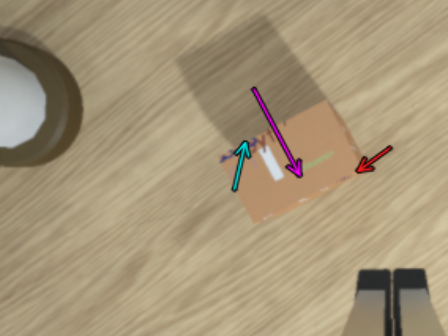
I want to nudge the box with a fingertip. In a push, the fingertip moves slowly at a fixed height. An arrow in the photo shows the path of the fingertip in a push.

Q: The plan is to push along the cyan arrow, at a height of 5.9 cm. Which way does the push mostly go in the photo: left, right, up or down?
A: up

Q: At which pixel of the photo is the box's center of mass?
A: [305, 164]

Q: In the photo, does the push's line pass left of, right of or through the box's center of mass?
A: Left of it

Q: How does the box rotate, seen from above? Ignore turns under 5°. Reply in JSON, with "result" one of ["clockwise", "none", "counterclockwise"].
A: {"result": "clockwise"}
